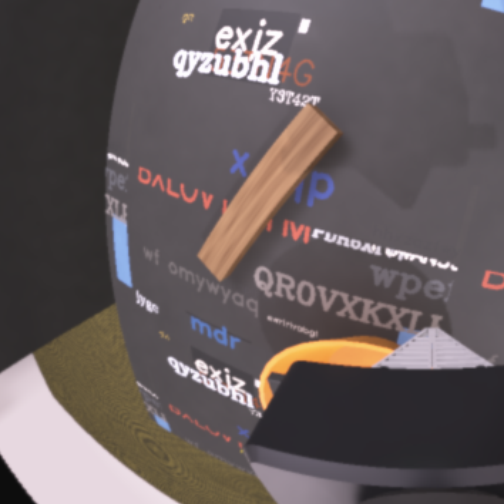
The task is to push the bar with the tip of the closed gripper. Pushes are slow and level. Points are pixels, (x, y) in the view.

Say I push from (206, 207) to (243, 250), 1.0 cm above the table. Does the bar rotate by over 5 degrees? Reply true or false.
true
